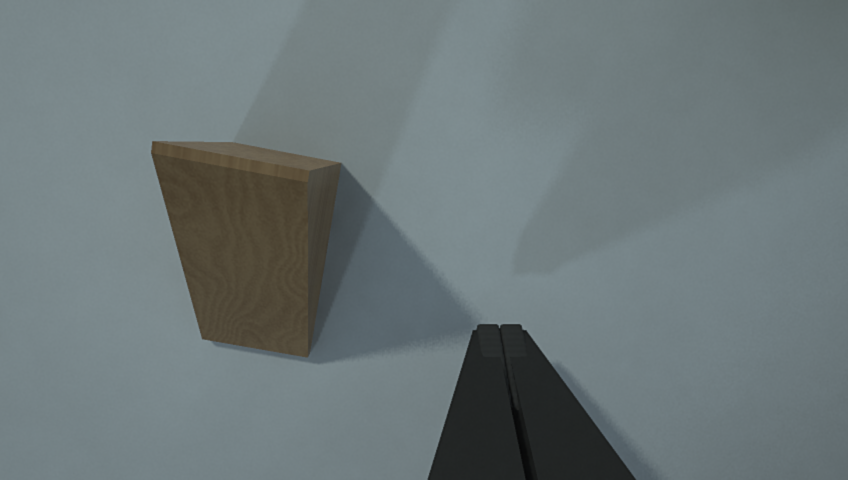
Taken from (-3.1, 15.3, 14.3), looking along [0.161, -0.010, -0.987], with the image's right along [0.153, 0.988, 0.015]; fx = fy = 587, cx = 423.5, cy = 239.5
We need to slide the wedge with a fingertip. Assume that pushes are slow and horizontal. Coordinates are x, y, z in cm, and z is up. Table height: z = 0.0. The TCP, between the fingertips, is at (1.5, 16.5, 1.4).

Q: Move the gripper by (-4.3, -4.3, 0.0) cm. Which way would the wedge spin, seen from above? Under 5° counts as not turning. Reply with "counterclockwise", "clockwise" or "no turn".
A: counterclockwise

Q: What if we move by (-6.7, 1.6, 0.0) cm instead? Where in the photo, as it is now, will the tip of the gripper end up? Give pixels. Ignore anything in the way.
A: (531, 20)

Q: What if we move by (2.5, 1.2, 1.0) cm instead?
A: (571, 449)
